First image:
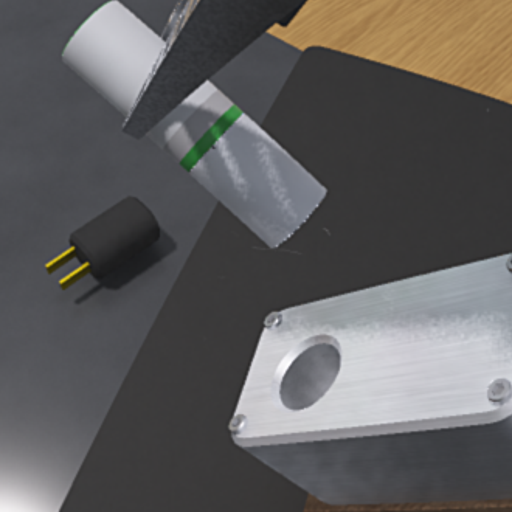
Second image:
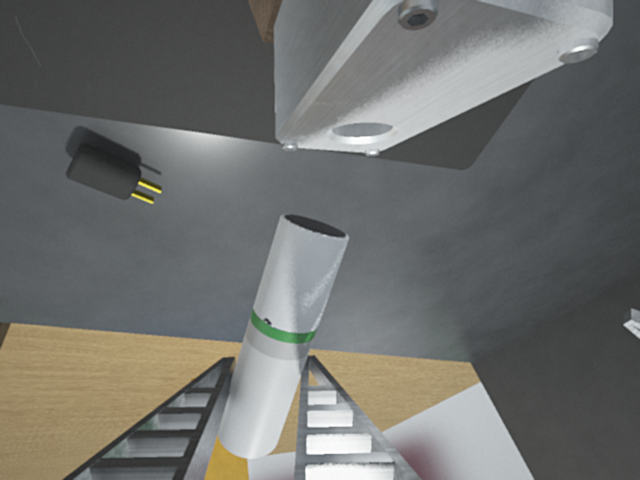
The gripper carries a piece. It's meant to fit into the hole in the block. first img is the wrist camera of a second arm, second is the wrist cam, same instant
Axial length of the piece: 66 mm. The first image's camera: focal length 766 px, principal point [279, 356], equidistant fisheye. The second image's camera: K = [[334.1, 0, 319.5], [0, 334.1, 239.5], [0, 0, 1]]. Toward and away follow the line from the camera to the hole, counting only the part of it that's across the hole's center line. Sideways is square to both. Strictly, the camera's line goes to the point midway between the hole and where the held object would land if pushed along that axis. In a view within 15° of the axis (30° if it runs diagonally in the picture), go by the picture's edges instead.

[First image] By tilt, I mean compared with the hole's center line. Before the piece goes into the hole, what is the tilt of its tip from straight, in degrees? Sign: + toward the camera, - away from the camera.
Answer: +22°
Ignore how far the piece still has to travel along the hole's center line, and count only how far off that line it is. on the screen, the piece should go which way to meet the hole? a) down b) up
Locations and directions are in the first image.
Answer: a
